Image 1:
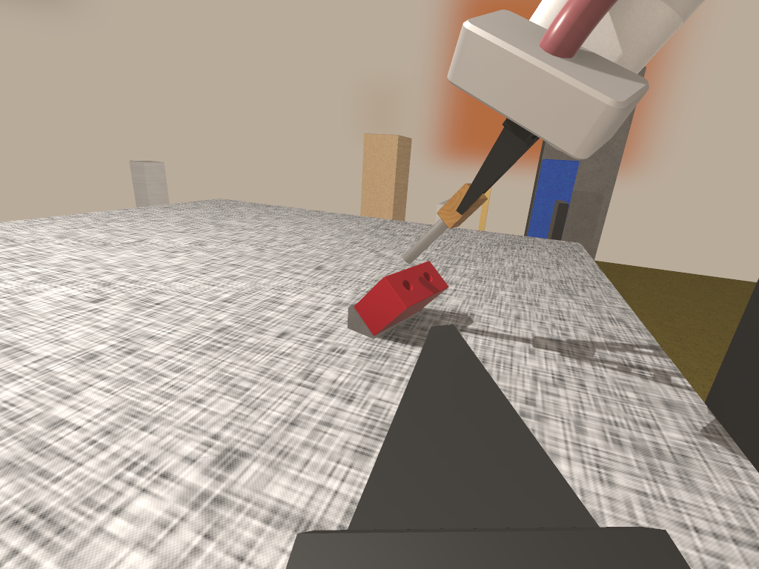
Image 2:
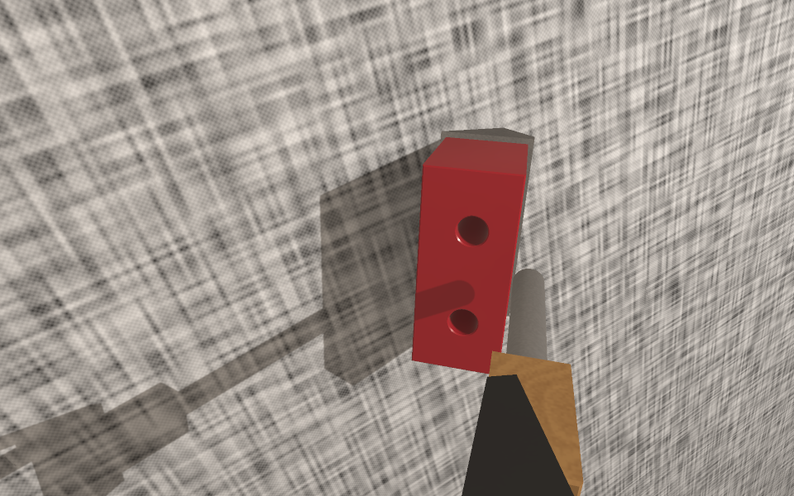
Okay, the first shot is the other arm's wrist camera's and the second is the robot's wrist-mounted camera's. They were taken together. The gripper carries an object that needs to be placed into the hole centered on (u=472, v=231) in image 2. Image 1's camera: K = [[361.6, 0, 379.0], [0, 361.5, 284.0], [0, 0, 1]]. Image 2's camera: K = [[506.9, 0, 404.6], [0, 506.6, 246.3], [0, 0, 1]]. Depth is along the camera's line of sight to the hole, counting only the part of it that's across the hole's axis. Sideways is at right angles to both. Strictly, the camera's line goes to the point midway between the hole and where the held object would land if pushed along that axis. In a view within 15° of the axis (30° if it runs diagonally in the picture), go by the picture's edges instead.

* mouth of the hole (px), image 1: (407, 285)
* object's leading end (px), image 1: (407, 259)
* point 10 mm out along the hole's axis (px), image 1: (415, 278)
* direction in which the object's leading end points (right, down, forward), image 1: [-0.56, 0.56, 0.61]
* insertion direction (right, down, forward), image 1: [-0.56, 0.56, 0.61]
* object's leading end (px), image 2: (528, 282)
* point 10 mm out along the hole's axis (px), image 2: (468, 244)
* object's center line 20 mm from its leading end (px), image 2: (527, 317)
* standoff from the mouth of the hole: 7.2 mm
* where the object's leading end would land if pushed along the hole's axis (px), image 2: (528, 272)
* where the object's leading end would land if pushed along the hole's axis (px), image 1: (402, 264)
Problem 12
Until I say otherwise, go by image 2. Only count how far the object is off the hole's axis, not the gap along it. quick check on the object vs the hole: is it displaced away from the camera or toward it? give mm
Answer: away from the camera, 10.2 mm
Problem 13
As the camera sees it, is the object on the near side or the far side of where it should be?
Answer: the far side
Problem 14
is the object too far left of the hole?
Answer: no
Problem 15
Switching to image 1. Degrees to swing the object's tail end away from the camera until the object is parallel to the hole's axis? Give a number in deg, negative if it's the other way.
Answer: 0.0
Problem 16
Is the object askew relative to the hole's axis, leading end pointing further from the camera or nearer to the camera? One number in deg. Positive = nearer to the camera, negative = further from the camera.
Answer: 0.0
